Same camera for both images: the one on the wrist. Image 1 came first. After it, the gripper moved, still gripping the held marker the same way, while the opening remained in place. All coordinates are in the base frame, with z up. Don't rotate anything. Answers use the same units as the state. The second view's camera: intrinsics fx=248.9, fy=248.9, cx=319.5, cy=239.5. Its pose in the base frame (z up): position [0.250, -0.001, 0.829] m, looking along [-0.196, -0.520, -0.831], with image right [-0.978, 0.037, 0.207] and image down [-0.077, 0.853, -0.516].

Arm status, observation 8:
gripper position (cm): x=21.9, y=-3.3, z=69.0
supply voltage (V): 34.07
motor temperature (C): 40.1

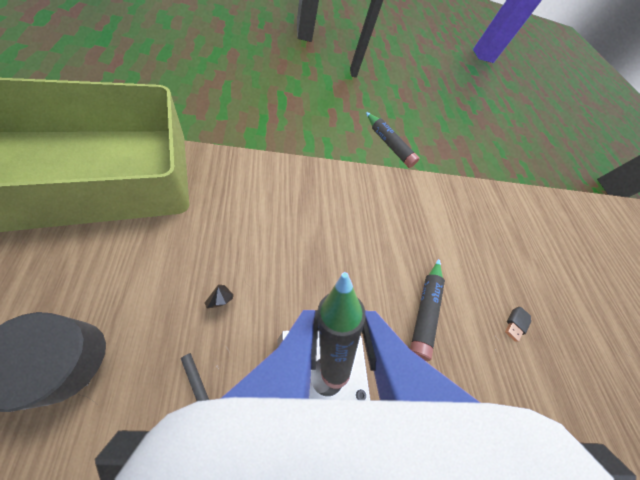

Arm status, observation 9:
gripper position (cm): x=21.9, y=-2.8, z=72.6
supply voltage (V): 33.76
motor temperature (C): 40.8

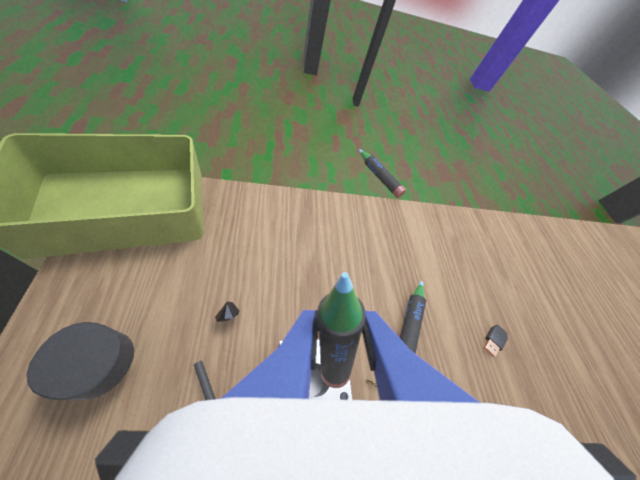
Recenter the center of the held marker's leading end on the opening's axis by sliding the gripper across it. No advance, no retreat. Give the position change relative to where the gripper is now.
x=0.3, y=0.2, z=0.0
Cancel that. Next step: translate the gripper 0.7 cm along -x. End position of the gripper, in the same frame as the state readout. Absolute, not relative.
x=21.2, y=-2.8, z=72.6
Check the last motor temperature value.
40.8 C
